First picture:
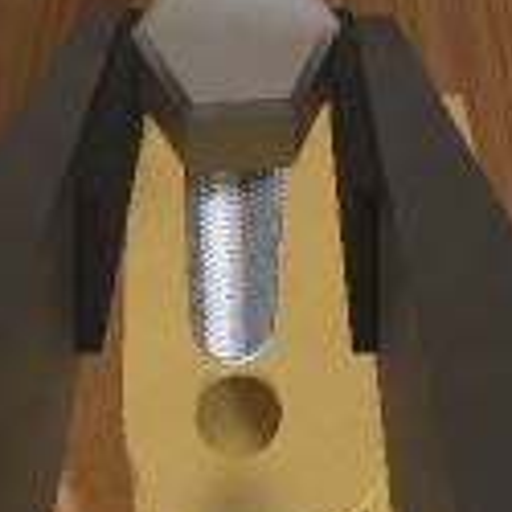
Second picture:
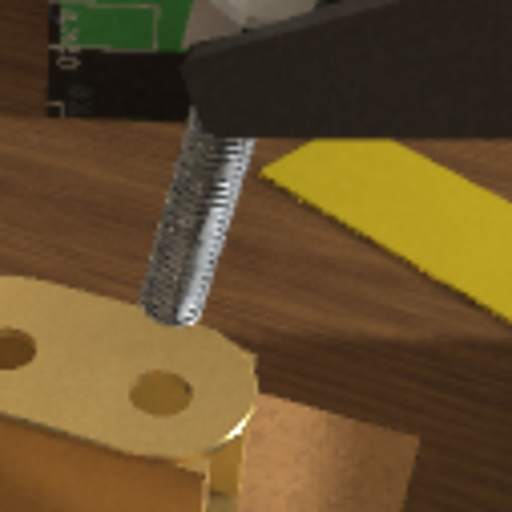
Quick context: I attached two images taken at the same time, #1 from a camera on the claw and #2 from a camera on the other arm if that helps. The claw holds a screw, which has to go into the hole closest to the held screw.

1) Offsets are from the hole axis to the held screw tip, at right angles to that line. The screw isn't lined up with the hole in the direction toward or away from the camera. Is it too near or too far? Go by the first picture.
Too near
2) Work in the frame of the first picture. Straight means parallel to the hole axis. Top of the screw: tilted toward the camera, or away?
Toward
